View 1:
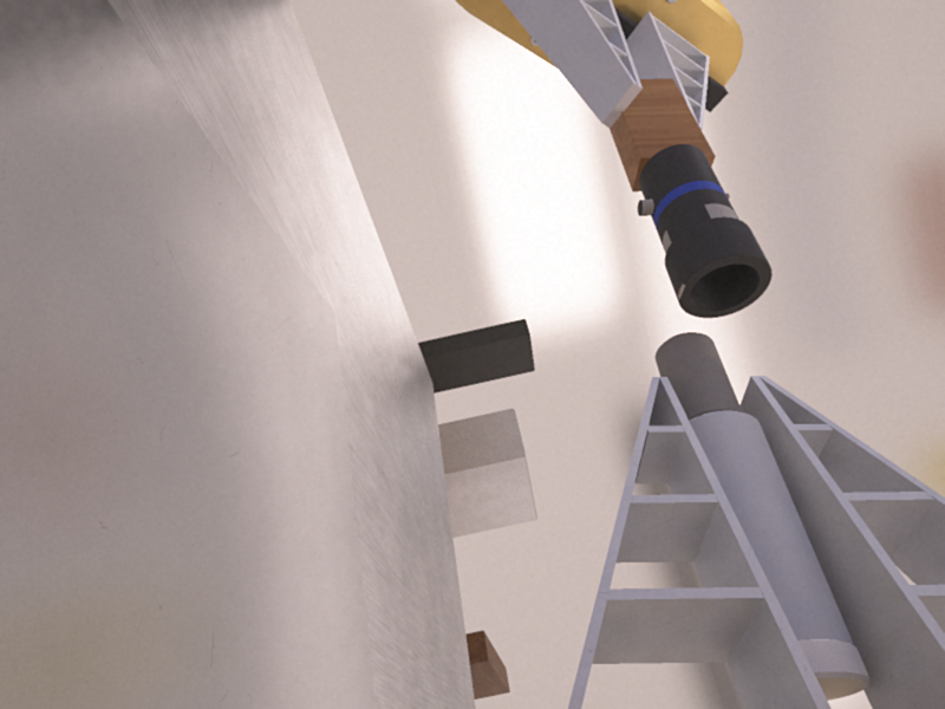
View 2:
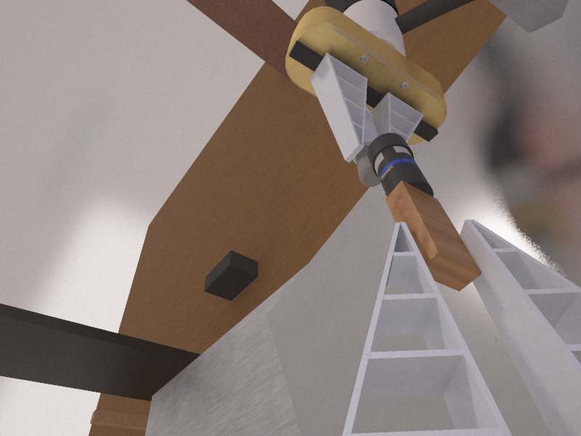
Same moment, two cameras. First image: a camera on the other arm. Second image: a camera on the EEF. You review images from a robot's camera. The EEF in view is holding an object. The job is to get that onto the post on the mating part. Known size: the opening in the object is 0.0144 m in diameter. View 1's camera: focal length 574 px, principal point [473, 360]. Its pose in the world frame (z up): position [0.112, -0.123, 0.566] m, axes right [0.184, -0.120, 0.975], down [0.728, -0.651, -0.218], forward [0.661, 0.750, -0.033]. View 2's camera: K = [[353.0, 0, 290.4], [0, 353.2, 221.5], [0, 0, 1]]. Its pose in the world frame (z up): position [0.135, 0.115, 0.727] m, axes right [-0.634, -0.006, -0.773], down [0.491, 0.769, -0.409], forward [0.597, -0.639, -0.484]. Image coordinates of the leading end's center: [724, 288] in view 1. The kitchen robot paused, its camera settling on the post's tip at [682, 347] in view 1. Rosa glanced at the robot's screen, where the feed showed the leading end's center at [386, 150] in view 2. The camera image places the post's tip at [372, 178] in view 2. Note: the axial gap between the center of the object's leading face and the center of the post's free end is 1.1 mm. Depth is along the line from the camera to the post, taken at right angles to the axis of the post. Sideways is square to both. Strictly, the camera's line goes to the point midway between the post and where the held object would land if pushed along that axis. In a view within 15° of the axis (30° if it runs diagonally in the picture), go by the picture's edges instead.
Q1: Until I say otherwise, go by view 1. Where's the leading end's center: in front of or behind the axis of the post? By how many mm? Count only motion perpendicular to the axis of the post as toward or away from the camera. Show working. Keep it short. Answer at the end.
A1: View 1: leading end at [724, 288], post at [682, 347]
View 2: leading end at [386, 150], post at [372, 178]
Let g be the gap along the axis, d the offset away from view 1's camera, and s the offset to the right in view 1
s ≈ 12.8 mm
In view 1 it looks 9.4 mm out along the axis: 0.77 g - 0.64 d + 0.04 s = 9.4
In view 2 it looks 9.8 mm across the axis (right is positive): -0.98 d - 0.19 s = 9.8
Solving: g = 1.2 mm, d = -12.5 mm
Answer: in front, 12.5 mm

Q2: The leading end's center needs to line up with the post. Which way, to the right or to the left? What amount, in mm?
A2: left, 12.8 mm

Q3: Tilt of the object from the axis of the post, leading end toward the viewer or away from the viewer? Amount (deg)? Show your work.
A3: Leading end at [724, 288]
50 mm back along its center line: [665, 157]
If it were straight, that would be at [669, 169]
The difference has a component of 12.9 px toward the viewer
At about 3.09 px/mm, that's 12.9 / 3.09 = 4.2 mm
Its tail end leans asin(4.2 / 50) = 5° that way, so its leading end points away from the viewer
Answer: away, 5°
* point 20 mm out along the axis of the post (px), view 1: [663, 292]
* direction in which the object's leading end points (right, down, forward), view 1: [0.05, 0.79, -0.61]
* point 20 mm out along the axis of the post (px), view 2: [377, 201]
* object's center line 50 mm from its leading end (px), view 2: [417, 210]
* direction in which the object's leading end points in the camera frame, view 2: [-0.03, -0.62, 0.78]
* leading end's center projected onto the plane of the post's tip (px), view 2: [386, 149]
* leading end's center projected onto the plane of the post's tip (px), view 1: [726, 292]

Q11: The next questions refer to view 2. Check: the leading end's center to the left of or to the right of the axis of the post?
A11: right

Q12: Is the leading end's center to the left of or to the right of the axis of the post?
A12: right
